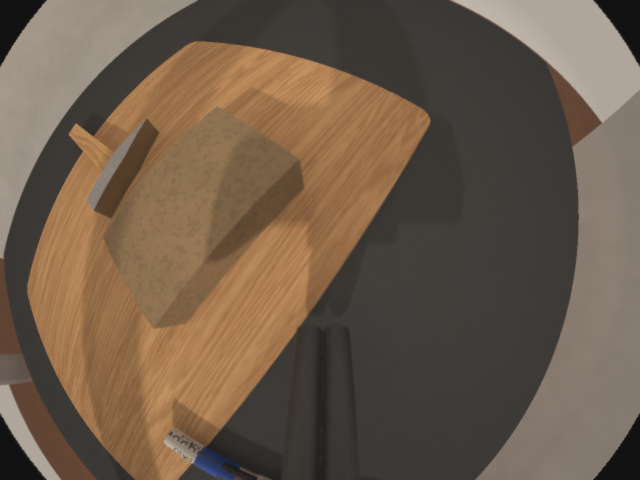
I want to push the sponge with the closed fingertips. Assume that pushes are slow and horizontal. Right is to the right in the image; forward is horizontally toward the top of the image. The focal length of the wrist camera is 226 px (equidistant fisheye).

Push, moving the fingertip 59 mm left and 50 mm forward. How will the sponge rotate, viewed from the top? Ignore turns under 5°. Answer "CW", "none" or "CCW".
none

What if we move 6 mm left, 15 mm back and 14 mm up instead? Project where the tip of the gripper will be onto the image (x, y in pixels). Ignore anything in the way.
[308, 380]

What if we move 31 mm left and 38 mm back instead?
[257, 409]

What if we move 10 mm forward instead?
[322, 315]

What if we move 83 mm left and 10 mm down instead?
[174, 321]

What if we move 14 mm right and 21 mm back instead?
[353, 381]
